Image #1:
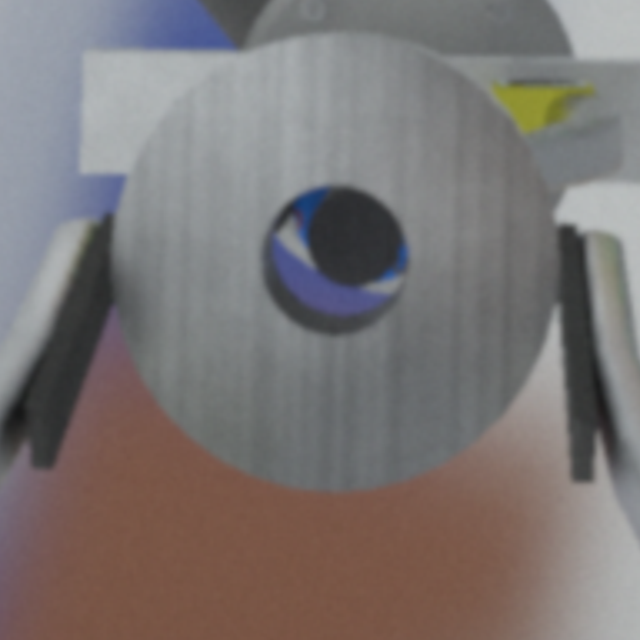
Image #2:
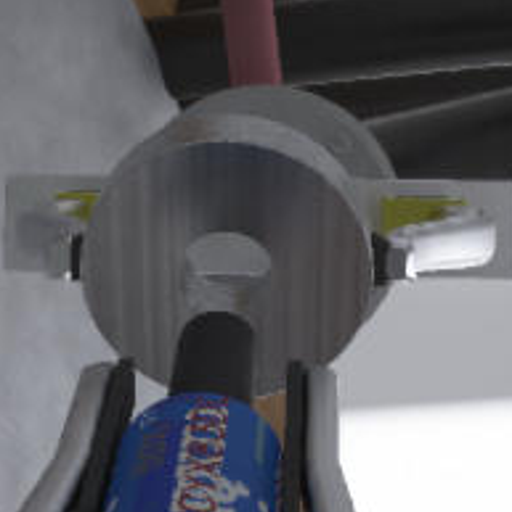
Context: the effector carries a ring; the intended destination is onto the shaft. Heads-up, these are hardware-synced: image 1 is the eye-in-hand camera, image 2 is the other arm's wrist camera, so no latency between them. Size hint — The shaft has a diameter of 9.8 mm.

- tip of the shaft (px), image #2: (218, 346)
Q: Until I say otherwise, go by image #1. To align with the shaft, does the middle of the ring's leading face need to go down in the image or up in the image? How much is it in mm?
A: down, 2 mm
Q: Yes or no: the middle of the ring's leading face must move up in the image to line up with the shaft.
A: no
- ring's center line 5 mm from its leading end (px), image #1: (338, 252)
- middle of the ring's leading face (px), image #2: (226, 275)
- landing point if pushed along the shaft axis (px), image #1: (354, 219)
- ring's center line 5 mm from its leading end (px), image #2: (228, 258)
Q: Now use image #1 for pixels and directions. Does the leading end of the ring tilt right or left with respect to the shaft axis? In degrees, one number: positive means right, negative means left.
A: 0
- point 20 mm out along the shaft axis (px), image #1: (337, 273)
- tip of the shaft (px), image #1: (353, 238)
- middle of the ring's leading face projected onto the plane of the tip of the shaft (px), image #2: (218, 332)
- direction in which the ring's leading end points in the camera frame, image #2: [-0.02, 0.34, -0.94]
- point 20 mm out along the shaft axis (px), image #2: (229, 269)
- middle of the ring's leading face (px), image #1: (343, 243)
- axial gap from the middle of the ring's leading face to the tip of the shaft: 15 mm
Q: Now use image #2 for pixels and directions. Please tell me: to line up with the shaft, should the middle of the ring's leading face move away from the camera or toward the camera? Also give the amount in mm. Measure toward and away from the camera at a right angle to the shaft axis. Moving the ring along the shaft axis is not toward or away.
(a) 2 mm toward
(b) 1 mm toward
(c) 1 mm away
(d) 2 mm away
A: d
